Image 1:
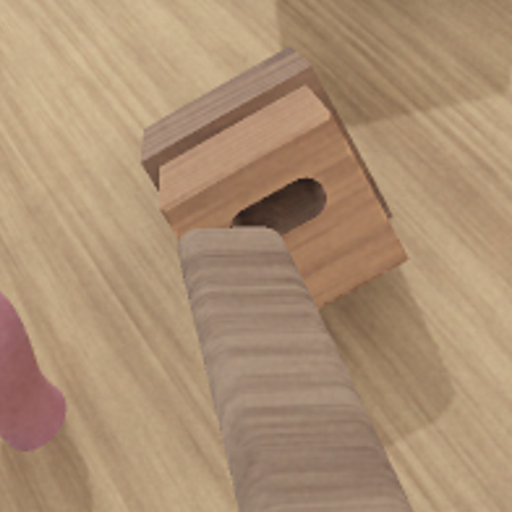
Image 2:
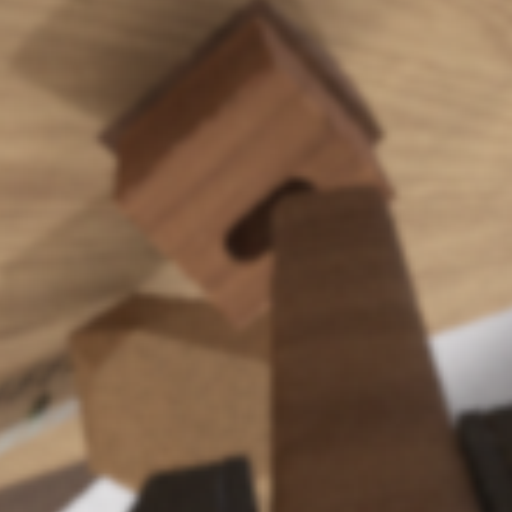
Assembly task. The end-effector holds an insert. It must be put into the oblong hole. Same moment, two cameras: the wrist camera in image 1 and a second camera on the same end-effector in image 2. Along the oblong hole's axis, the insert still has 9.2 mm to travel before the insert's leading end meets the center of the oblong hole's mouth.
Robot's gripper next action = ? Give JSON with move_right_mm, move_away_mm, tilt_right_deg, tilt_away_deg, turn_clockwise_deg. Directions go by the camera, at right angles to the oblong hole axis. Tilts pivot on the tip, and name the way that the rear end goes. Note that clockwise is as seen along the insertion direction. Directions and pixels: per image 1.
{"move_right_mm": 8.3, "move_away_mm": -0.6, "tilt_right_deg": -3, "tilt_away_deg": -5, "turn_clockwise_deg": -31}
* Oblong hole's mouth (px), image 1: x=278, y=213
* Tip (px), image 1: x=231, y=248
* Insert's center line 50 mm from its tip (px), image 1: x=288, y=407
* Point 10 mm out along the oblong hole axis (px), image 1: x=285, y=230
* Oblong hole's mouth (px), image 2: x=271, y=220
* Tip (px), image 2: x=330, y=212
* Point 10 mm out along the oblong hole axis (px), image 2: x=277, y=246
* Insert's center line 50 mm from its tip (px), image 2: x=351, y=357
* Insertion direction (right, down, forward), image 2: [0.00, -0.43, 0.90]
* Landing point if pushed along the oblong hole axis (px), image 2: x=322, y=190
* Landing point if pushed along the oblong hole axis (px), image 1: x=227, y=232
